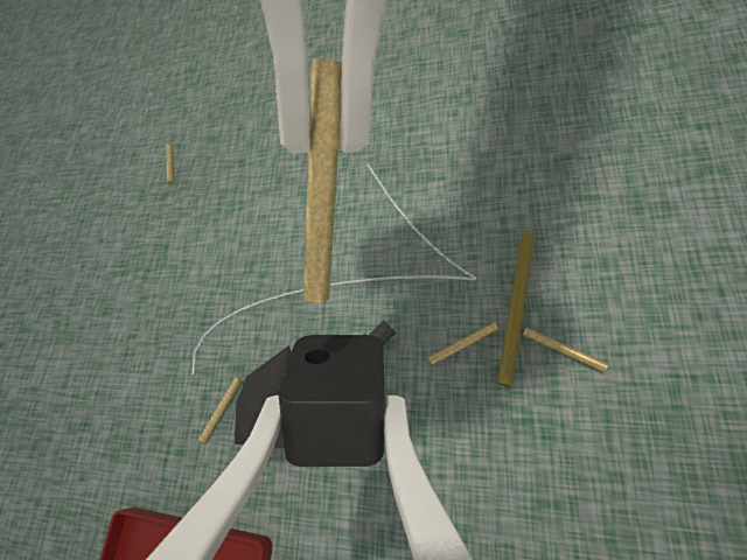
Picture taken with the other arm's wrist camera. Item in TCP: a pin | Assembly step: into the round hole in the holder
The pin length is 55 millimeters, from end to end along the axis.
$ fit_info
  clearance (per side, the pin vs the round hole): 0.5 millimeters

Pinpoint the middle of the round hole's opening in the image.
[317, 356]
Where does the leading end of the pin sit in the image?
[316, 296]
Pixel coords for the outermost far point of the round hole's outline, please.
[317, 349]
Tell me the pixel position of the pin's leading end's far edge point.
[315, 291]
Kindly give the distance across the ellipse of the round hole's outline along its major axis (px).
26 px
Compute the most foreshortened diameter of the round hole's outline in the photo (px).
14 px
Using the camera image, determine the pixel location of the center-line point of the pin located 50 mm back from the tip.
[326, 87]
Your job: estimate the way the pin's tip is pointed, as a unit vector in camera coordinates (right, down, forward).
[-0.10, 0.92, 0.37]
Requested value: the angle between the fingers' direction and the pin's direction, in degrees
16°
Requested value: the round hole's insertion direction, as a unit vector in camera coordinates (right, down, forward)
[0.00, 0.92, 0.39]
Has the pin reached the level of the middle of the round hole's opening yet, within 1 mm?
no
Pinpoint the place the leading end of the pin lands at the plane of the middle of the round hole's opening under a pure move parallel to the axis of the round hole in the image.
[320, 369]
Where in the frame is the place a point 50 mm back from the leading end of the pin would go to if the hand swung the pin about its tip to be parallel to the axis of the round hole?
[302, 86]
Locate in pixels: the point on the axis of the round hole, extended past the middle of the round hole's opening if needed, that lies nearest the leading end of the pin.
[312, 287]
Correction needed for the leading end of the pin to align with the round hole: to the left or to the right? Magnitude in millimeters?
left, 0.7 mm
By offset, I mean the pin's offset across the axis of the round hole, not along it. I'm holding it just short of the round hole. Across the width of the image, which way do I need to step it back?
To the left.
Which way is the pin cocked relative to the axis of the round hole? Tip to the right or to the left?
left
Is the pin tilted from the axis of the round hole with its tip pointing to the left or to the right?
left
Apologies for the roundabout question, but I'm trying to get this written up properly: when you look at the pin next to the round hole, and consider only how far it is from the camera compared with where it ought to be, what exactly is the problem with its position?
It's too close to the camera
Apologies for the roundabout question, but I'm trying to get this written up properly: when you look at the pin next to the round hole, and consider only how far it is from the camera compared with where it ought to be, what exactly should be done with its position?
Move it farther from the camera
